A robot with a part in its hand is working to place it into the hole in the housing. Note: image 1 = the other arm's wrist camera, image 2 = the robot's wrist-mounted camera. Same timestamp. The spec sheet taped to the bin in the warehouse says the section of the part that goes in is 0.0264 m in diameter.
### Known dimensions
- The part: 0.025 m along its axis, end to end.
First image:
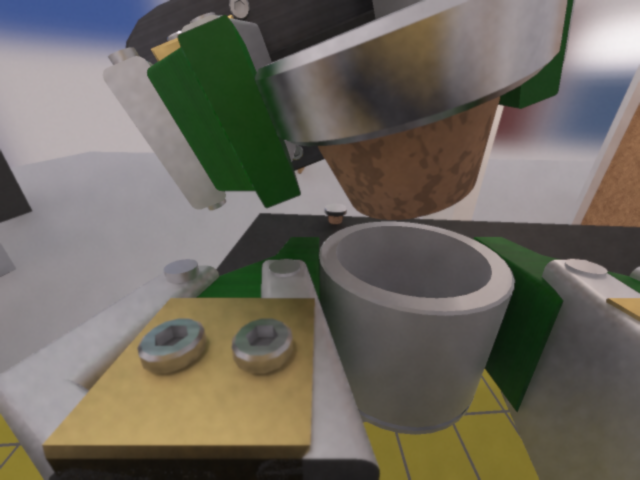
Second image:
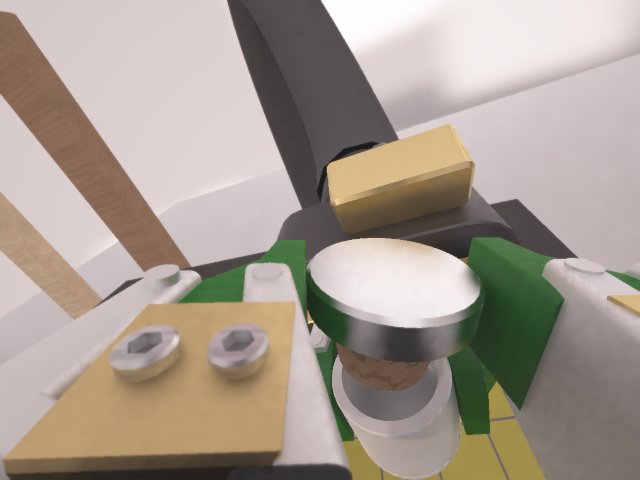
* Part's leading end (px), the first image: (408, 184)
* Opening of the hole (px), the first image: (408, 253)
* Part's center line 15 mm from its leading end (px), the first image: (394, 96)
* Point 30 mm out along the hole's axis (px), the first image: (438, 65)
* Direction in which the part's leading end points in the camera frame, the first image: [0.32, 0.77, 0.56]
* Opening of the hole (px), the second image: (386, 369)
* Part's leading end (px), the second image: (380, 353)
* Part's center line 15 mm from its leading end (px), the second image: (385, 304)
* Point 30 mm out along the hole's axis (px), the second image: (358, 294)
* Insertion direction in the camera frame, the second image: [0.34, 0.81, 0.48]
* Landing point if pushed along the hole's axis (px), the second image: (390, 380)
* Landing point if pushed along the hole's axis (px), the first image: (399, 245)
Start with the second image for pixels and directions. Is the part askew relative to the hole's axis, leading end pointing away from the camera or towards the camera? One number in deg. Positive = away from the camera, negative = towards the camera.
-6
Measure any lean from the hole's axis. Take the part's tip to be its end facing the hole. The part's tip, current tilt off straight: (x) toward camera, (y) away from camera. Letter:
x
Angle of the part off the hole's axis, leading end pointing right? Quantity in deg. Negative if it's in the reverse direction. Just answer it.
-20
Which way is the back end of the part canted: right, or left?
It's canted right.
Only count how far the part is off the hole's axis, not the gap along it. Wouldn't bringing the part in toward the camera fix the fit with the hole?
No
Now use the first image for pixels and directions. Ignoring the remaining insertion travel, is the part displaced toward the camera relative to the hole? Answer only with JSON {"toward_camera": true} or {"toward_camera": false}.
{"toward_camera": false}
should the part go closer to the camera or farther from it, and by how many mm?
closer to the camera, 3.0 mm
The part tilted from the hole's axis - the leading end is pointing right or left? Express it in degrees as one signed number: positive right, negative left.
14
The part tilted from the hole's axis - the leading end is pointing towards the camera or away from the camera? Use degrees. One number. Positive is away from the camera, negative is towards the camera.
16
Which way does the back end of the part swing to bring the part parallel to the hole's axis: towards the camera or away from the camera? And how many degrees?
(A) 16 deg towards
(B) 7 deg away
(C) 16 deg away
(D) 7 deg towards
C
